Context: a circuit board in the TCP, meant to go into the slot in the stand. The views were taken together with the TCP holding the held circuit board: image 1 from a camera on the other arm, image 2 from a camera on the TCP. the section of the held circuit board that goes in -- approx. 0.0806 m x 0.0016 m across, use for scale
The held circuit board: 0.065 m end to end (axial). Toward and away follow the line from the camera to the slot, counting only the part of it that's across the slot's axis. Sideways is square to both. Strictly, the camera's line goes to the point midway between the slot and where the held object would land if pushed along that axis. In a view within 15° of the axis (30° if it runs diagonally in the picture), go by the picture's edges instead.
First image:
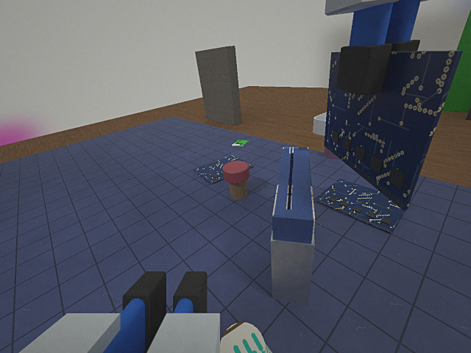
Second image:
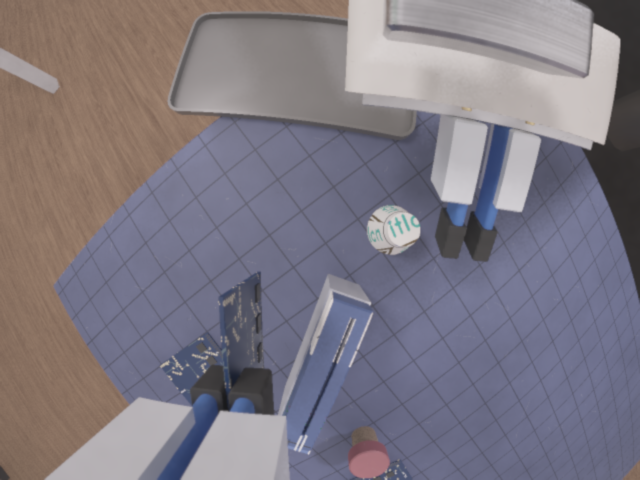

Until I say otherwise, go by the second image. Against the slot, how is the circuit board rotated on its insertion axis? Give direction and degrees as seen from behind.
Anticlockwise 20°
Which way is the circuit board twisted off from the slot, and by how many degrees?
Counterclockwise, 20°
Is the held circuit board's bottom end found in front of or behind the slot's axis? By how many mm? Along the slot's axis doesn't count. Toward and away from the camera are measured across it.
17.5 mm in front
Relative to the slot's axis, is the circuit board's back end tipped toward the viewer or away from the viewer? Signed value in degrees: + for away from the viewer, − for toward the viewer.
-1
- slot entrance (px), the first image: [290, 175]
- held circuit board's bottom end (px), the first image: [354, 170]
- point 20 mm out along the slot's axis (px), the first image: [291, 150]
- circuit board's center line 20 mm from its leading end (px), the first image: [359, 140]
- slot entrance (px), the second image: [326, 383]
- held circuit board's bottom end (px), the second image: [261, 350]
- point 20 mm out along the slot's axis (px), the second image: [326, 401]
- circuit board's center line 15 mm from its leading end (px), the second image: [257, 361]
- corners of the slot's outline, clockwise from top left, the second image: [350, 320], [353, 322], [304, 434], [301, 433]
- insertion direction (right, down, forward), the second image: [0.01, -0.03, 1.00]
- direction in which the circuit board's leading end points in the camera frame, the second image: [-0.03, -0.01, 1.00]
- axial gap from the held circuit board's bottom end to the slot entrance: 11.9 mm
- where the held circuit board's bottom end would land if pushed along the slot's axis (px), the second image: [266, 342]
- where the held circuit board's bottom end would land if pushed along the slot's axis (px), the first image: [351, 185]
